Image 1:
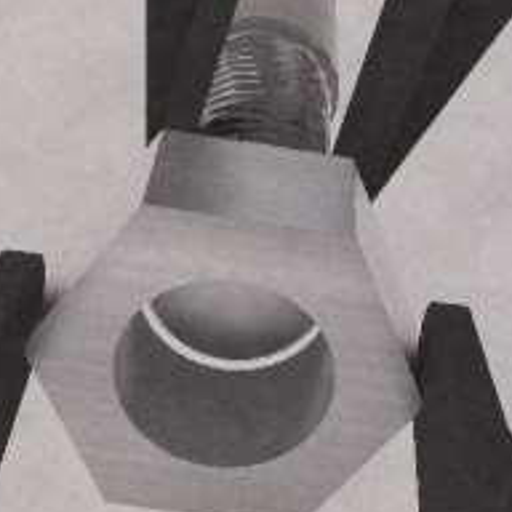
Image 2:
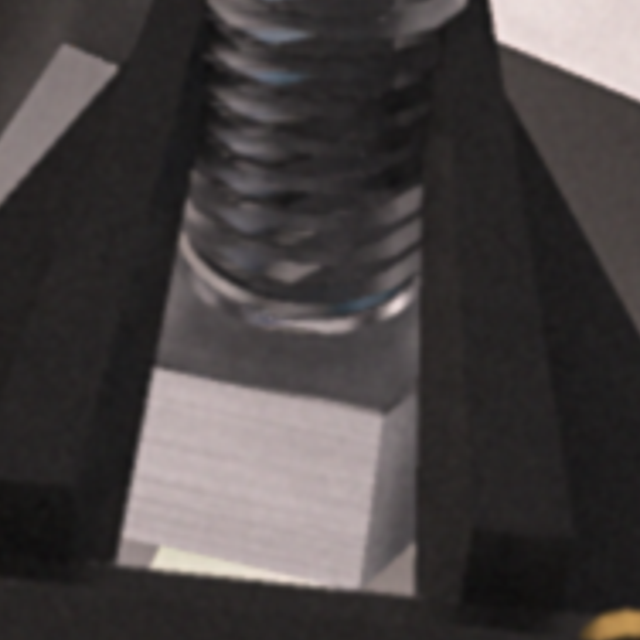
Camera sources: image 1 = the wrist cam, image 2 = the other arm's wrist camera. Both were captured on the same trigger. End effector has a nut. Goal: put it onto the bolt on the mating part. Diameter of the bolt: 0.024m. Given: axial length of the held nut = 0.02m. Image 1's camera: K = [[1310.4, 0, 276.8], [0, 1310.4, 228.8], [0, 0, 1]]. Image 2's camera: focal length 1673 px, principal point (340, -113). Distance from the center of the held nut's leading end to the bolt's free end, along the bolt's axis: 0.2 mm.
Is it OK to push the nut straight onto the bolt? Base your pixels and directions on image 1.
Yes. It's lined up and straight, so slide it straight on.
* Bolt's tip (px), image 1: (235, 284)
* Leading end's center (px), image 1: (235, 286)
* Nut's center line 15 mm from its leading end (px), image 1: (227, 350)
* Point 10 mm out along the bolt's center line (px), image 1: (230, 326)
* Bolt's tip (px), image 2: (301, 242)
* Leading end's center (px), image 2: (301, 243)
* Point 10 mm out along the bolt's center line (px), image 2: (292, 326)
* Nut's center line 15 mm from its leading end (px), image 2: (288, 367)
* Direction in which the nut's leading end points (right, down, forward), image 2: [0.09, -0.89, -0.45]
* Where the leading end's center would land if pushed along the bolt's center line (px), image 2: (301, 241)
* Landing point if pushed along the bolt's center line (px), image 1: (235, 285)
